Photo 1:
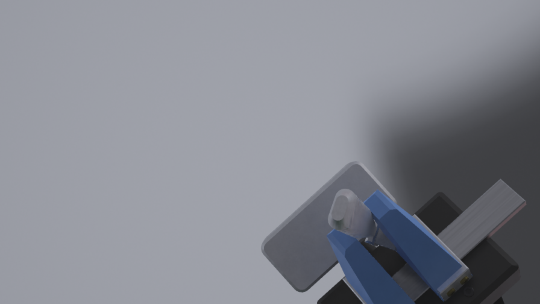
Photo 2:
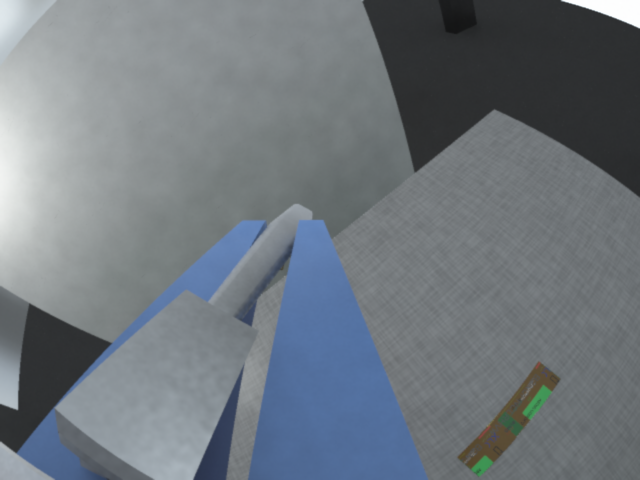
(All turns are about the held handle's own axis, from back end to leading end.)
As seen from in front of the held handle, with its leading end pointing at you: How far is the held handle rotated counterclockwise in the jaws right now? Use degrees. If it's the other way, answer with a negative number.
29
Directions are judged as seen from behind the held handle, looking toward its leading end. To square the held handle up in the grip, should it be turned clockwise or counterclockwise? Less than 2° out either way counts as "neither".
Counterclockwise
